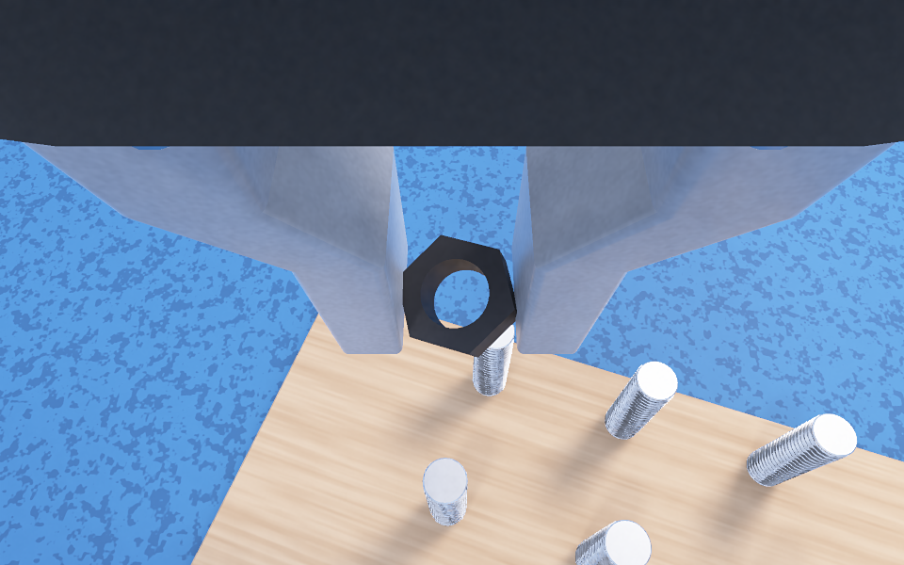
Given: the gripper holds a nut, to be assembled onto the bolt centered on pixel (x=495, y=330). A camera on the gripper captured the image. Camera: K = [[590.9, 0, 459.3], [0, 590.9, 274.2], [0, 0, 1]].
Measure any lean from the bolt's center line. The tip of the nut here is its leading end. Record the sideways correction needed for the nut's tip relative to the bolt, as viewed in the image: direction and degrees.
Left, 10°

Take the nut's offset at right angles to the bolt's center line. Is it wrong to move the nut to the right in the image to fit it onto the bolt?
No

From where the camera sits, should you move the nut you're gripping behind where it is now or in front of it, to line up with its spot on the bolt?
Behind

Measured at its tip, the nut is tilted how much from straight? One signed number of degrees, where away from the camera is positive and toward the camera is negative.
+20°
